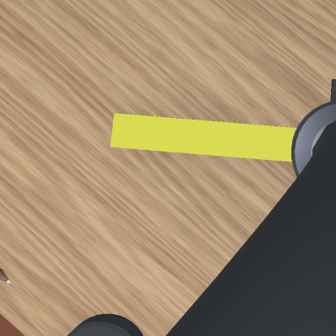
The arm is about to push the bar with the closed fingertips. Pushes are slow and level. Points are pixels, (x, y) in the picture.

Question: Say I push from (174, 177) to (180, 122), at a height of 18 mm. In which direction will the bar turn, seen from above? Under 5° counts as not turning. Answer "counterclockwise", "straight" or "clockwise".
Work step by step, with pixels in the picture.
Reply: In the picture, it goes mostly up.
The center of mass is at (213, 137).
The push's line passes left of the center of mass.
Pushing up, left of the center of mass, turns it clockwise.
Answer: clockwise
